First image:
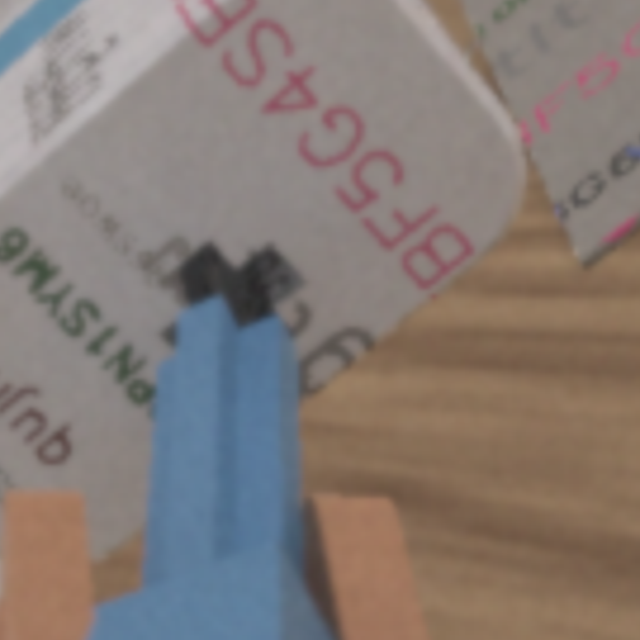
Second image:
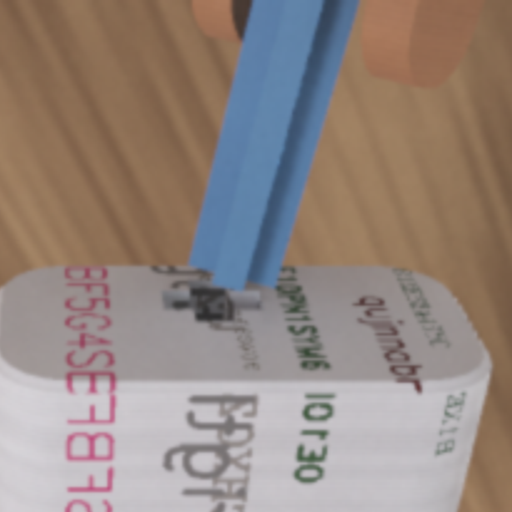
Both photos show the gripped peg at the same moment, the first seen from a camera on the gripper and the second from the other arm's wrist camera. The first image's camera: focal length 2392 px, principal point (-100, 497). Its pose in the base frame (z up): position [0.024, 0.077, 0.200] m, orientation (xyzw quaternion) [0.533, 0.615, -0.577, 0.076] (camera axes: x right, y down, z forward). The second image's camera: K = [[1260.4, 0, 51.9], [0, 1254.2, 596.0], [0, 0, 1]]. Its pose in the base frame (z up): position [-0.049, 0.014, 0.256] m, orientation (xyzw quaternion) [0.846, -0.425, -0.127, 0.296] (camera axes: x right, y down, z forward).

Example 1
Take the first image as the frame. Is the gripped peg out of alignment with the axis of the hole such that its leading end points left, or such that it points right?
Right
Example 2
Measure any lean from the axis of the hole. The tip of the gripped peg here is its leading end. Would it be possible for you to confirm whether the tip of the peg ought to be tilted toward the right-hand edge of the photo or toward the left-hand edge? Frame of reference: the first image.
It ought to be tilted toward the left-hand edge.
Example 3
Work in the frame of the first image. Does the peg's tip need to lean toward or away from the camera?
It needs to lean away from the camera.
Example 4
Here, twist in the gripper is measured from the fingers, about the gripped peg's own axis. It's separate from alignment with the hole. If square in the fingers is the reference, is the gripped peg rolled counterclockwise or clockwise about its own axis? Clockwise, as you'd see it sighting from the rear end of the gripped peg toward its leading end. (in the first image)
Counterclockwise
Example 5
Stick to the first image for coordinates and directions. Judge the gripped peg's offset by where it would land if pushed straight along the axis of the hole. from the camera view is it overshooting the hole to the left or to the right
to the left
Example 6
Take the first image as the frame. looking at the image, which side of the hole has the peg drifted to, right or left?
left
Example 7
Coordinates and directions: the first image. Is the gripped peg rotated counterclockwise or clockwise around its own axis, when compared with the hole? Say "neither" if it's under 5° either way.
Clockwise
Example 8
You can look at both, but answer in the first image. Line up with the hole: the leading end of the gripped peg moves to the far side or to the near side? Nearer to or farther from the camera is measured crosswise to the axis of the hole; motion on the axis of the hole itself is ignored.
Near side
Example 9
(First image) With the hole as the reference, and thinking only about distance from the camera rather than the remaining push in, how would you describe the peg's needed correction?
Closer to the camera
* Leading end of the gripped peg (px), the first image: (227, 356)
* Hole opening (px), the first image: (232, 308)
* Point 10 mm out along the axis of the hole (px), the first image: (252, 367)
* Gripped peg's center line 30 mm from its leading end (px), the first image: (221, 613)
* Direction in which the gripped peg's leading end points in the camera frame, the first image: [0.13, -0.53, 0.84]
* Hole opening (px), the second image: (212, 300)
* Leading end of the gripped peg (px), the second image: (233, 270)
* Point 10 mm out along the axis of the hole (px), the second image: (220, 200)
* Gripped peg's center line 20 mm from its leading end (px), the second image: (290, 60)
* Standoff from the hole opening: 0.0024 m
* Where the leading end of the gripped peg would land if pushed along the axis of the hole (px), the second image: (231, 293)
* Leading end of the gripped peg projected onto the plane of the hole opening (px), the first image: (222, 343)
